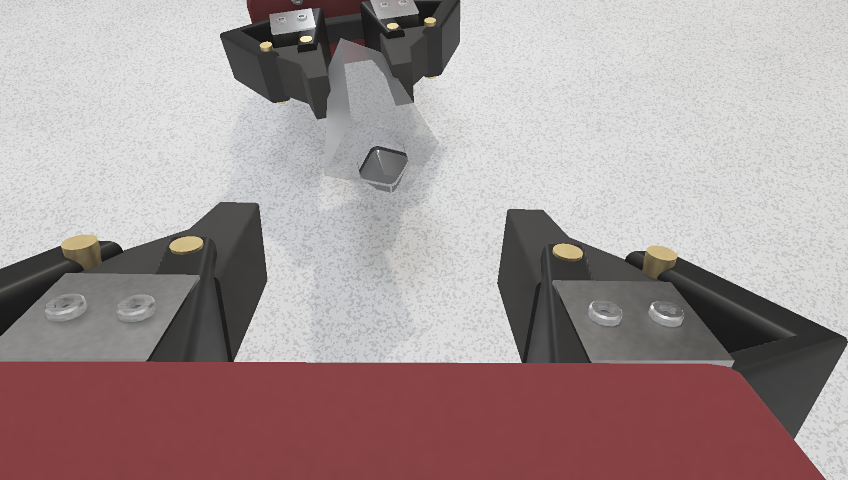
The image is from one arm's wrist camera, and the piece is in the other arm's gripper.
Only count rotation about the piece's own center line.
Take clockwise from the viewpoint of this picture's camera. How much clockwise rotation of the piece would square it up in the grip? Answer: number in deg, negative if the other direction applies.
-30
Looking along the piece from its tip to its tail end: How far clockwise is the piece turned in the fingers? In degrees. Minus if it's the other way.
30
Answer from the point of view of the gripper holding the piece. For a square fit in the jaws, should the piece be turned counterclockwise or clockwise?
Clockwise
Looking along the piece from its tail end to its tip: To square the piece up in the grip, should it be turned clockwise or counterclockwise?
Clockwise
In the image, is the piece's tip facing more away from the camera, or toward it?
Toward
